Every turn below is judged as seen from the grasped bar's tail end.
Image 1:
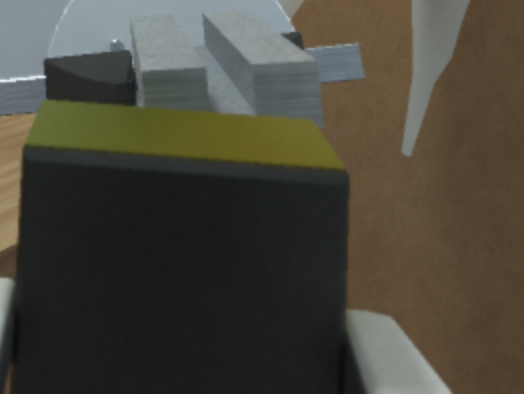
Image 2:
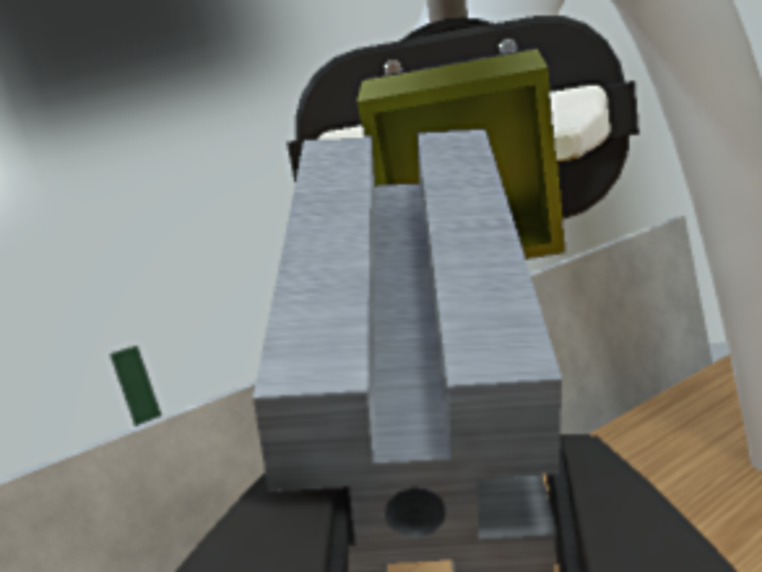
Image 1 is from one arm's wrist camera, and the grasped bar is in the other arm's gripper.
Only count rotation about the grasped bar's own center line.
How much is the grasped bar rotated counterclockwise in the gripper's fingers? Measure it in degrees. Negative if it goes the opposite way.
3
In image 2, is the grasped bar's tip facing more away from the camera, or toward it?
away
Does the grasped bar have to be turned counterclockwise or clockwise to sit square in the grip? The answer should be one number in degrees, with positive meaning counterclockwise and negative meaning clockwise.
-3
